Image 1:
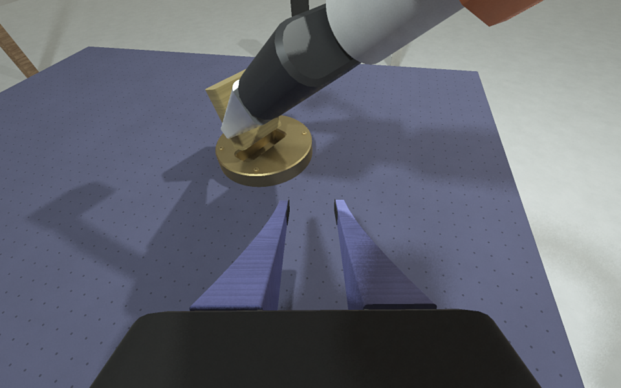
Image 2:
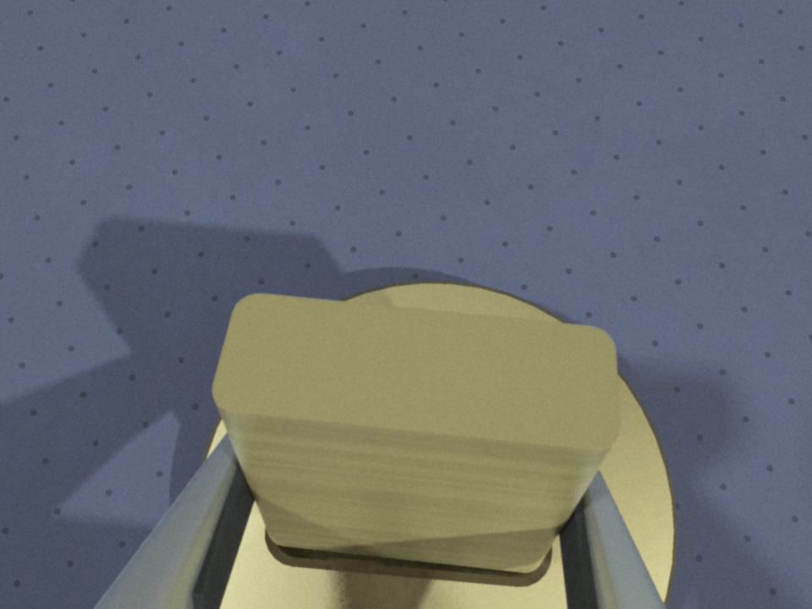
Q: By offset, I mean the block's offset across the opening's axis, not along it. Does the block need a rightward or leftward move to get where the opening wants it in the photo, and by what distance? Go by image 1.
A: Rightward, 0.6 mm
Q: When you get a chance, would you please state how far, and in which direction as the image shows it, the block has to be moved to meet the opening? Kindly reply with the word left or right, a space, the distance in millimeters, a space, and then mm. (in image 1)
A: right 0.6 mm
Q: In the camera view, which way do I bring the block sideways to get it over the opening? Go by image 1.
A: To the right
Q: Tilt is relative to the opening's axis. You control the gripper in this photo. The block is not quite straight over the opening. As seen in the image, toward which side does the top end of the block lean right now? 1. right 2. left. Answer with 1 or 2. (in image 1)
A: 2
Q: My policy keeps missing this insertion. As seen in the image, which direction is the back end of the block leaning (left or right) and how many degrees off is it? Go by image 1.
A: Left, 10 degrees
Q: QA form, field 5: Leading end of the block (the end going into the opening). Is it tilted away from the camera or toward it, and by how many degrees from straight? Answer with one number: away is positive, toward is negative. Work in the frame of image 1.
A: -15°
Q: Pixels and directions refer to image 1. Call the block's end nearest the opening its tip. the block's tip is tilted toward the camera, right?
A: yes
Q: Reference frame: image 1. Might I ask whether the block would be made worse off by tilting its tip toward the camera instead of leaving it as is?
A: Yes
